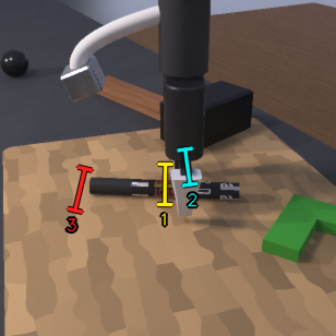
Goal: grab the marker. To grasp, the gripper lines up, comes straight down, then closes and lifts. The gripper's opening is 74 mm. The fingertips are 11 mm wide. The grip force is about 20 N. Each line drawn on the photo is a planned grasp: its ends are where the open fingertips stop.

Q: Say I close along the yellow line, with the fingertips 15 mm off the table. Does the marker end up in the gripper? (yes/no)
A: no
